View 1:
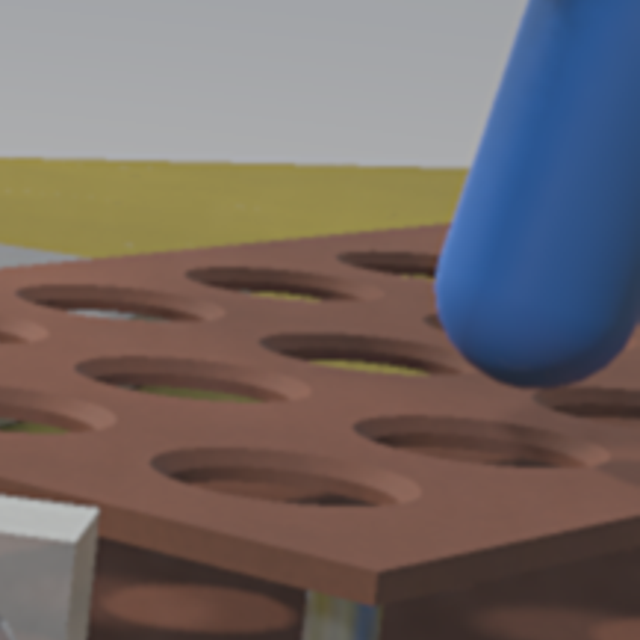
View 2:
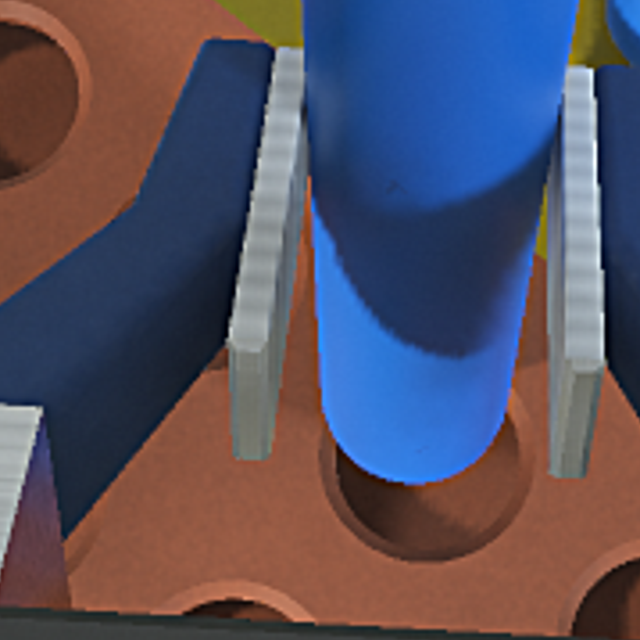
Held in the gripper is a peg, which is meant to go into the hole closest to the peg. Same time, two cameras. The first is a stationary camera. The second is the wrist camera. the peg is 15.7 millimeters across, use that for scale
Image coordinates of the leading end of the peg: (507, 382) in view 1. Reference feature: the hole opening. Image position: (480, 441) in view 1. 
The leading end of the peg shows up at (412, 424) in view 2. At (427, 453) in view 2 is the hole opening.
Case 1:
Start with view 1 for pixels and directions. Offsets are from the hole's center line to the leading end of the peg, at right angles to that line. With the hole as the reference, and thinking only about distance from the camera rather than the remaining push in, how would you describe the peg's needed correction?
Closer to the camera
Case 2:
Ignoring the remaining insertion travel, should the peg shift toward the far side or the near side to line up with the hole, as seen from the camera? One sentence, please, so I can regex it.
It should shift toward the near side.
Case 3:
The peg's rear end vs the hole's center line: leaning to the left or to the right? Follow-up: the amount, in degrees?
Right, 11.5 degrees
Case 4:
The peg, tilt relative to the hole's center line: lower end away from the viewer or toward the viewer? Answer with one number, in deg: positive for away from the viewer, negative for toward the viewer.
+0.6
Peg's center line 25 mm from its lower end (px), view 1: (614, 73)
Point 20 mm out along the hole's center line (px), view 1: (512, 185)
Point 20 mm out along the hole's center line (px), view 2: (423, 406)
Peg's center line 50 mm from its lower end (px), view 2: (431, 116)
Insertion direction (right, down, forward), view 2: [-0.02, 0.29, 0.96]
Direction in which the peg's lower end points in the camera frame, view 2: [-0.06, 0.47, 0.88]
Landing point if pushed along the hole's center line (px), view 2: (413, 434)
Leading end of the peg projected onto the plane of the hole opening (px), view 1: (500, 440)
